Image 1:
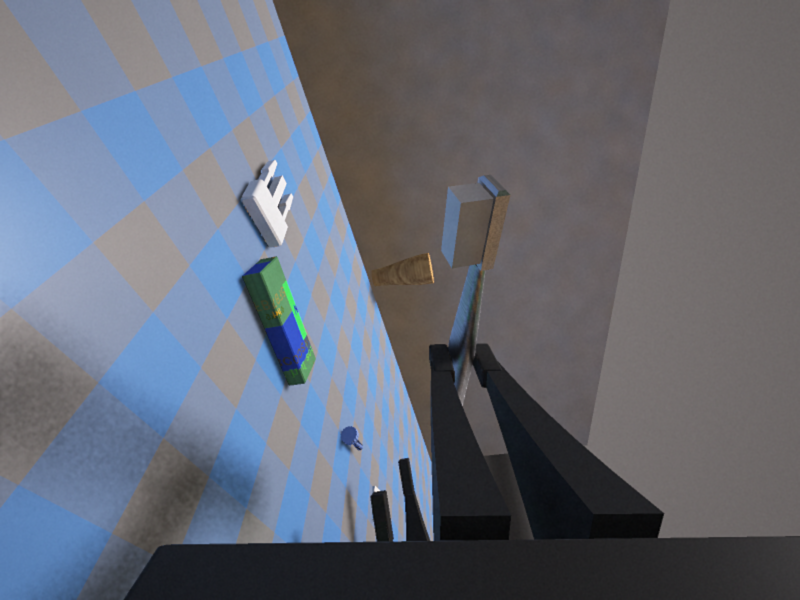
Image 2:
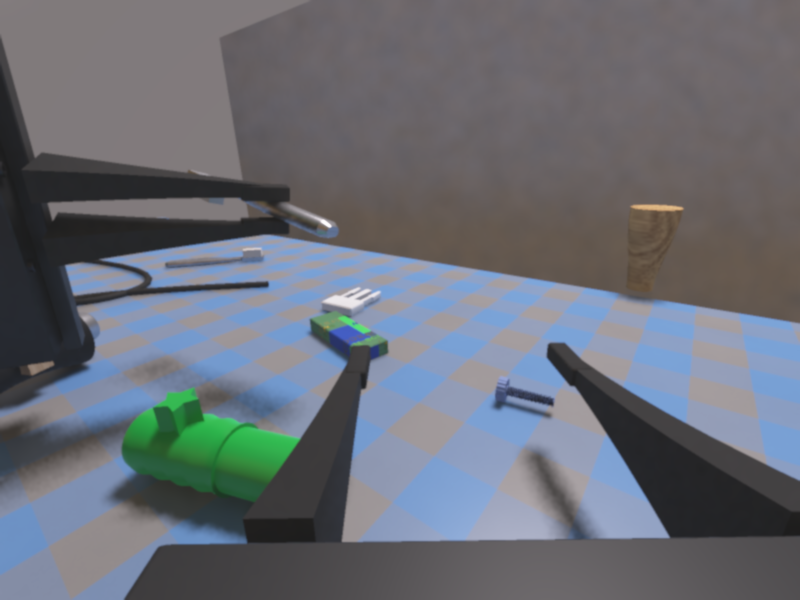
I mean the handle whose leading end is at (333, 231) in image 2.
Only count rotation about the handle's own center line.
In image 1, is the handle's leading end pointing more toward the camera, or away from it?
away
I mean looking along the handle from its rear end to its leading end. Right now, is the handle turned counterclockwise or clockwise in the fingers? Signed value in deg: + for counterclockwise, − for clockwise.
15
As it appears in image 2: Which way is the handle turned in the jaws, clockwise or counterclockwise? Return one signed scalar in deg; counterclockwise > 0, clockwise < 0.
-15
